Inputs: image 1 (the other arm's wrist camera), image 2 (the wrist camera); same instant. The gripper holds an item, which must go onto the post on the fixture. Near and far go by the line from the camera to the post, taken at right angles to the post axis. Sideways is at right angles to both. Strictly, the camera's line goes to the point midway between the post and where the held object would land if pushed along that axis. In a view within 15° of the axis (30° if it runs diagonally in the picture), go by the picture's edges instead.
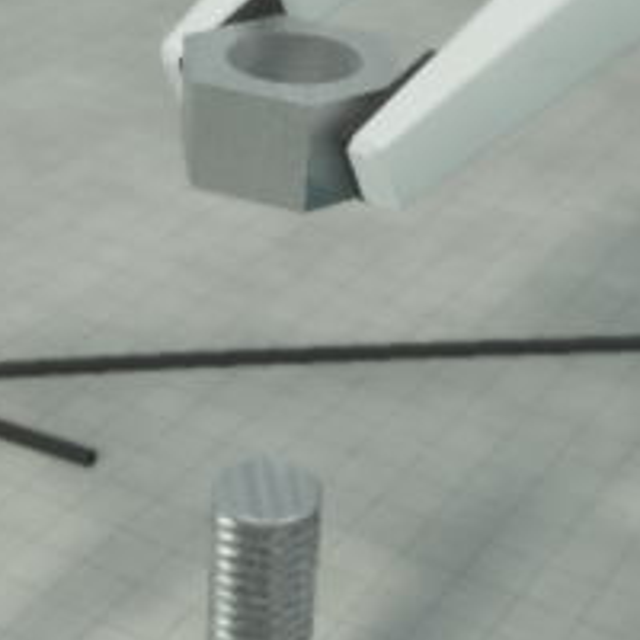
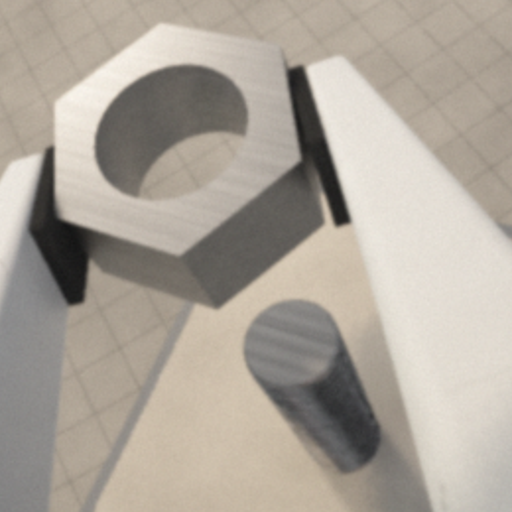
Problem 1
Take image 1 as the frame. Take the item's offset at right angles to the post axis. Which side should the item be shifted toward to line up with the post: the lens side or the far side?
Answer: the lens side
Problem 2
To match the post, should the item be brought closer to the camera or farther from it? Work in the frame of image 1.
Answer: Closer
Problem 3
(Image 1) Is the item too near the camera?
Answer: No
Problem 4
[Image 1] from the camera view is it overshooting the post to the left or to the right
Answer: to the right
